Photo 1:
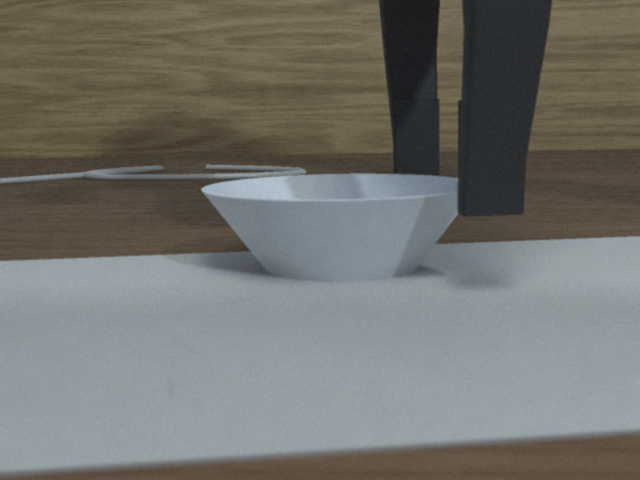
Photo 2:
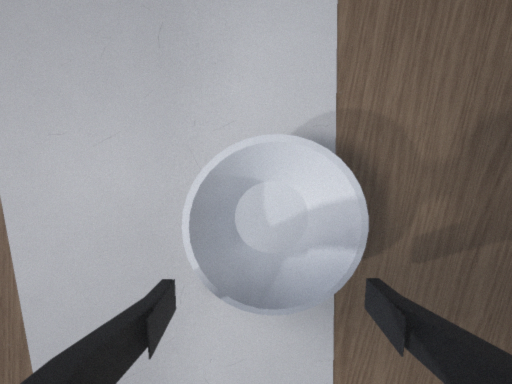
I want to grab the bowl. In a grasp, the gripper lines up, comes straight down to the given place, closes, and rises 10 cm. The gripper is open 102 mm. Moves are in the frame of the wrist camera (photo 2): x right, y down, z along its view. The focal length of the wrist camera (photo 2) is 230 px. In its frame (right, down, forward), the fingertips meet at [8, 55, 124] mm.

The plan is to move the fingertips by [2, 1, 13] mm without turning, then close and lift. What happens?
It slips out as the fingers close.

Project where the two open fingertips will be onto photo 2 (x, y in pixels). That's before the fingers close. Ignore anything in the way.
[185, 285] and [357, 284]
